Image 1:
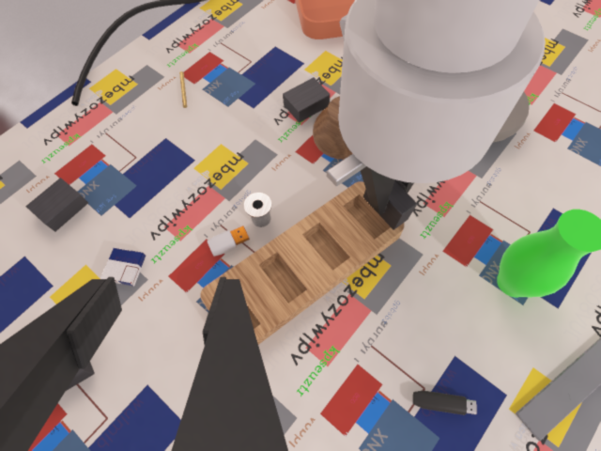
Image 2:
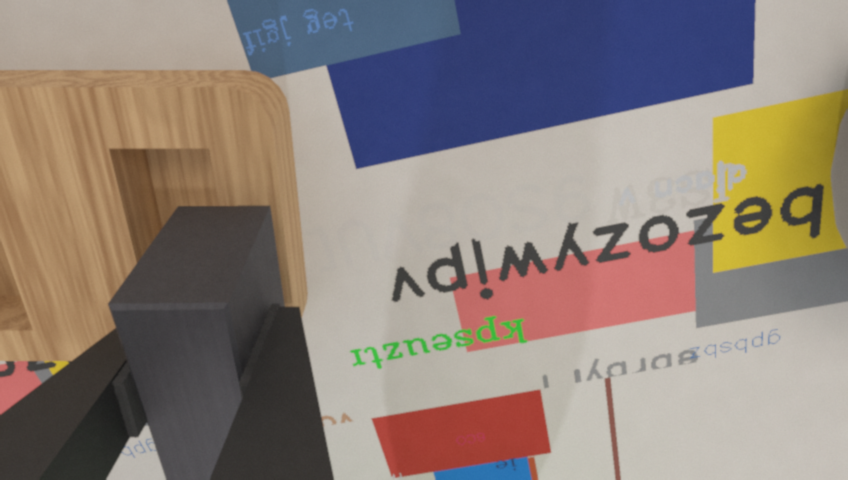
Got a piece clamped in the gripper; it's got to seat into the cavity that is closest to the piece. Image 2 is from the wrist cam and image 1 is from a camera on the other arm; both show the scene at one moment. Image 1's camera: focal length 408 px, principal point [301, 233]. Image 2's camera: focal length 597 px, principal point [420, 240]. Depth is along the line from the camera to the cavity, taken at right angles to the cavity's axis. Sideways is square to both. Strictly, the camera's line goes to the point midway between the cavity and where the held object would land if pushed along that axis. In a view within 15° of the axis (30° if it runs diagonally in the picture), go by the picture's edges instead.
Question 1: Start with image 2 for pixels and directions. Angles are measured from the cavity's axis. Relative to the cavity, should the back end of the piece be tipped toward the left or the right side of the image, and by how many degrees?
Toward the left side, 3.1 degrees
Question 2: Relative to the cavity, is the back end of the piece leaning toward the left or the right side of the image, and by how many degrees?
Toward the right side, 3.1 degrees
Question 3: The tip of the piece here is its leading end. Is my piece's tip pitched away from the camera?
No.
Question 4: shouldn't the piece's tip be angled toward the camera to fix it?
no
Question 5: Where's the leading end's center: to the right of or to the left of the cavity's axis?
Right
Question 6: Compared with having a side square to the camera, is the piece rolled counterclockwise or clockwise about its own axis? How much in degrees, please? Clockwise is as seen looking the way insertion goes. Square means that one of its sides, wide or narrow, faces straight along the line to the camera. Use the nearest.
25.9° counterclockwise
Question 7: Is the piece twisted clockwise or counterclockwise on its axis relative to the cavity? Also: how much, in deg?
0.0°
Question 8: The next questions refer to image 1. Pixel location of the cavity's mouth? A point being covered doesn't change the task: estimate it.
[366, 216]
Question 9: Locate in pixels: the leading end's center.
[384, 208]
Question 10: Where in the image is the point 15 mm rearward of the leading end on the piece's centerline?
[389, 199]
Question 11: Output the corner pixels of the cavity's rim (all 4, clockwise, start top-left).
[342, 205], [359, 194], [391, 227], [374, 239]
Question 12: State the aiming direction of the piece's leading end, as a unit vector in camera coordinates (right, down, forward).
[-0.02, 0.39, 0.92]
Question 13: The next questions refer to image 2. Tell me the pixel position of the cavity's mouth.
[178, 246]
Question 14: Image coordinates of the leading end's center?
[241, 292]
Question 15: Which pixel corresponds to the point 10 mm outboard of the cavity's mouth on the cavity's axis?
[157, 273]
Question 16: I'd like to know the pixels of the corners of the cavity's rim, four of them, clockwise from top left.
[108, 148], [208, 148], [239, 330], [153, 330]
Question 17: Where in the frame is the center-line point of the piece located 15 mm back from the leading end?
[218, 347]
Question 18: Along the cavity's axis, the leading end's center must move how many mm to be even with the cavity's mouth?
6.7 mm
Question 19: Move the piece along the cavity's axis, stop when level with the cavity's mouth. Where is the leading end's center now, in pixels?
[251, 273]
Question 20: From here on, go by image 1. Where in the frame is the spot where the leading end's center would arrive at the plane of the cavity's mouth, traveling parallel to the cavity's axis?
[383, 212]
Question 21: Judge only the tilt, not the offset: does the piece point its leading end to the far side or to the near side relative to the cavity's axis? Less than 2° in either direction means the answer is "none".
none
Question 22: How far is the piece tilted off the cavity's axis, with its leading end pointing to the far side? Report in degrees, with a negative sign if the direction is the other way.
+1.3
